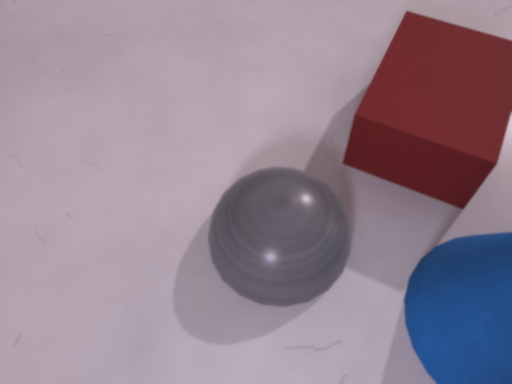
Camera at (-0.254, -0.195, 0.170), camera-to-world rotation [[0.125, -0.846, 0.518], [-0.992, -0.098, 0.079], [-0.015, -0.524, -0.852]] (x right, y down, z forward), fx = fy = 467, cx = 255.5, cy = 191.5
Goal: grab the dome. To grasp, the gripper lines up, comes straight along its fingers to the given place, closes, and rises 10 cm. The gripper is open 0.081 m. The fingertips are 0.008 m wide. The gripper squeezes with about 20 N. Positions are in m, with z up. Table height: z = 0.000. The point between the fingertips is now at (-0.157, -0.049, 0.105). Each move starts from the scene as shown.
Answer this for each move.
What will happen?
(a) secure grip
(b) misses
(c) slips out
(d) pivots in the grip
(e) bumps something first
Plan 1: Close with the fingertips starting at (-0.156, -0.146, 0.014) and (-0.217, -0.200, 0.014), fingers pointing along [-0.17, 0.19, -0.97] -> c
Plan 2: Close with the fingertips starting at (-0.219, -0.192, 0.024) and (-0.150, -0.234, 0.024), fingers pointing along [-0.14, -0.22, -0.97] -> b
